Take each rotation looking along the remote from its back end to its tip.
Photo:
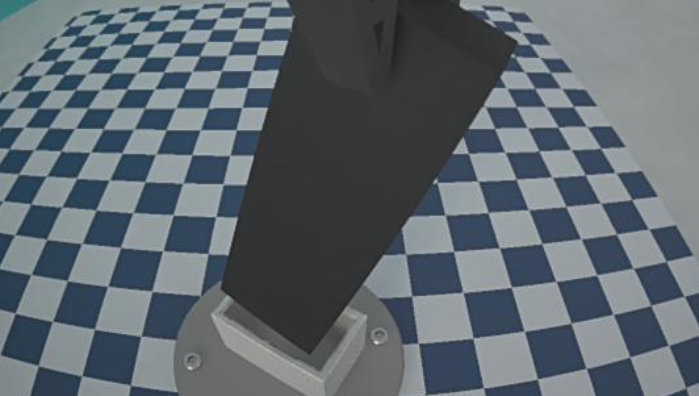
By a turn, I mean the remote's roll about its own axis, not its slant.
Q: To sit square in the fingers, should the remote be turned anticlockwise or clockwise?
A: Clockwise
